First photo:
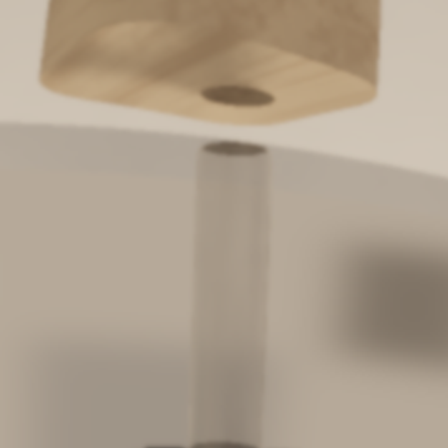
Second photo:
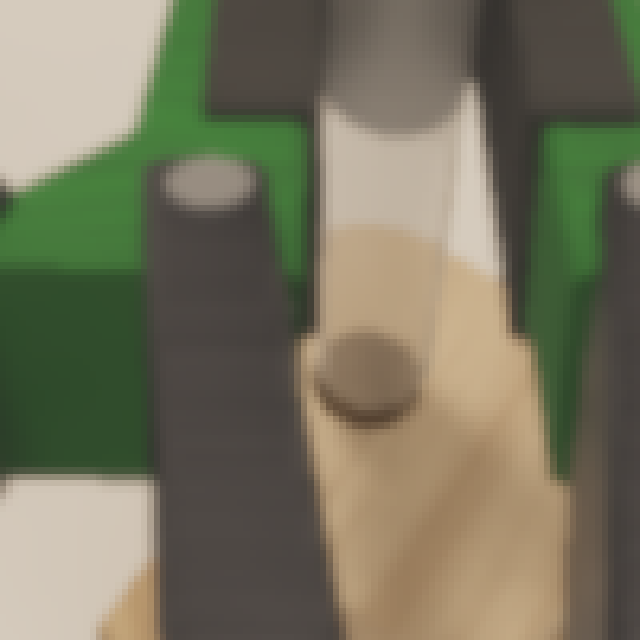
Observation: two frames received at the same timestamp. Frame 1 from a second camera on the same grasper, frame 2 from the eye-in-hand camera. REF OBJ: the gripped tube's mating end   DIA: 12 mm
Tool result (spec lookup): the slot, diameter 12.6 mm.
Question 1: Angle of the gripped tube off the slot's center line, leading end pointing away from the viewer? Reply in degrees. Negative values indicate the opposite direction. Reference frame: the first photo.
1
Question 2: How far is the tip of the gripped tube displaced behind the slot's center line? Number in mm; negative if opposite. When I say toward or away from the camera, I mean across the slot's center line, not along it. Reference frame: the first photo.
-3
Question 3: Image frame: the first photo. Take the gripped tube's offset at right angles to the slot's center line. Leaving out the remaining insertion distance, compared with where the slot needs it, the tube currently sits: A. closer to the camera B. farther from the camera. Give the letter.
A
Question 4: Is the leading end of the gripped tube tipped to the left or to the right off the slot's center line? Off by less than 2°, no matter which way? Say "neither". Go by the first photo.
Left
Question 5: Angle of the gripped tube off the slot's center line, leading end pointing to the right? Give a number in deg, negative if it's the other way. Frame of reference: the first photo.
-3
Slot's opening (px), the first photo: (237, 96)
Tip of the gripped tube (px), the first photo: (234, 148)
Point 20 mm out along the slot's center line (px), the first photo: (228, 211)
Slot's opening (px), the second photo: (367, 379)
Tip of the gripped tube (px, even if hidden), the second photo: (373, 361)
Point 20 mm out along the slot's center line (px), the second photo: (383, 286)
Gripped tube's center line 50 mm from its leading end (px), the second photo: (396, 70)
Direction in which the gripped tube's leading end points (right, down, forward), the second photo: [-0.01, 0.55, 0.84]
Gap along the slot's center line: 10 mm
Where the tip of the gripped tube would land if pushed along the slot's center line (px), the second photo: (365, 404)
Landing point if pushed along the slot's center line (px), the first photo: (239, 91)
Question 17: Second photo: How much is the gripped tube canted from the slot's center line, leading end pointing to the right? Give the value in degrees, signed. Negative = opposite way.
2
